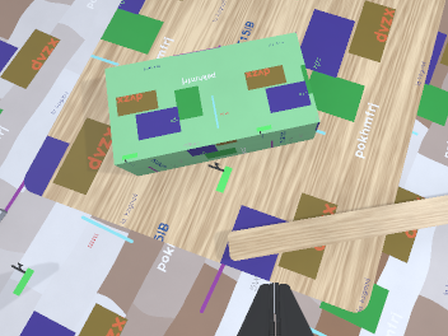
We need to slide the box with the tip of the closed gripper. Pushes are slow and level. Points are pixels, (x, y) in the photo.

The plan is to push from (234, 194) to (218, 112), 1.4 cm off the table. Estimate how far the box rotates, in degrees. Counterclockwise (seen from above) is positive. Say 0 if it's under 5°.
0
